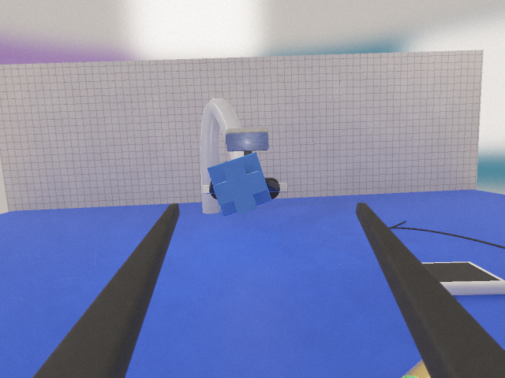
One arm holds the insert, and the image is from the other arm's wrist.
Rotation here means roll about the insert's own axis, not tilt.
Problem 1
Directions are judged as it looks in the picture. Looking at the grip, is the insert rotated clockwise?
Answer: No
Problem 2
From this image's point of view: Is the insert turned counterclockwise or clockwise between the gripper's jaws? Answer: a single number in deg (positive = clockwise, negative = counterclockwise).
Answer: -17
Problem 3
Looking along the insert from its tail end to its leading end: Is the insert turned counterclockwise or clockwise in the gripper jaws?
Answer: Clockwise
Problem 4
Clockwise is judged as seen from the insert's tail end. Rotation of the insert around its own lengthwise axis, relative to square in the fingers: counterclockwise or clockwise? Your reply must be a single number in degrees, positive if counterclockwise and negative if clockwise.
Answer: -17
